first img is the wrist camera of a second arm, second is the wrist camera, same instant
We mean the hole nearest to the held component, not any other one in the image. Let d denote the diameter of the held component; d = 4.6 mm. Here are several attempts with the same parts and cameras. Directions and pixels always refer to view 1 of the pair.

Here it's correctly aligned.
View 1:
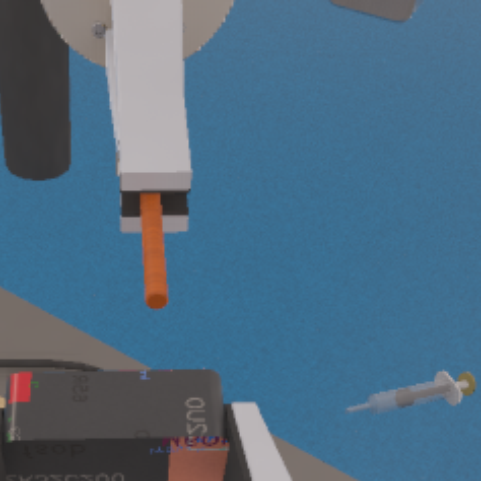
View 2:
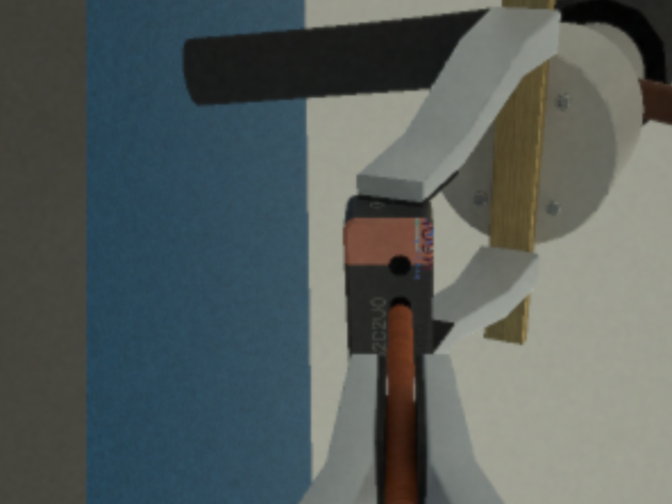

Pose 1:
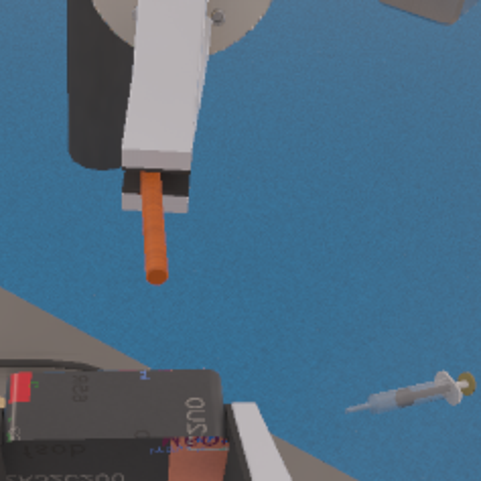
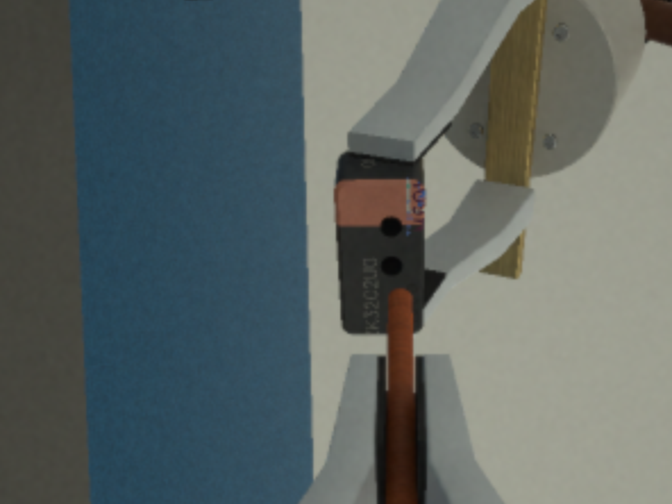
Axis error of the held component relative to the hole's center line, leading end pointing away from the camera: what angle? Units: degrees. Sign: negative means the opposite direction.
0

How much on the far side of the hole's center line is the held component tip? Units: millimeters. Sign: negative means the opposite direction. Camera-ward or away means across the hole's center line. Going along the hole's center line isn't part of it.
-1.8

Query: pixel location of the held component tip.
(157,277)
